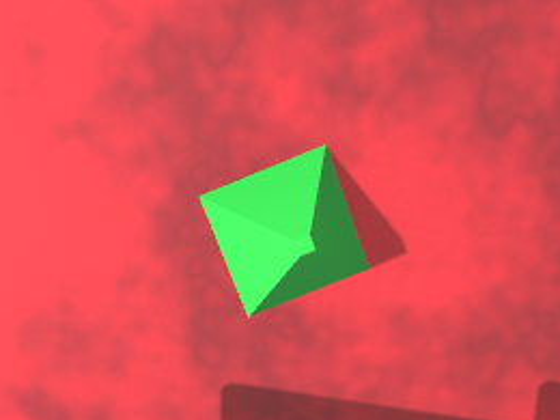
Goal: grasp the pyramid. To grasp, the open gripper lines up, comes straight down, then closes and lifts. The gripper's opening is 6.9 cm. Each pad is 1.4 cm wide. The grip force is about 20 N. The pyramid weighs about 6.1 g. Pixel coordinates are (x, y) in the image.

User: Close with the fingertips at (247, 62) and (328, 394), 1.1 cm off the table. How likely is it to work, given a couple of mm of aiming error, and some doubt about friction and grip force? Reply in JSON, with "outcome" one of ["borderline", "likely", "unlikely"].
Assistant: {"outcome": "borderline"}
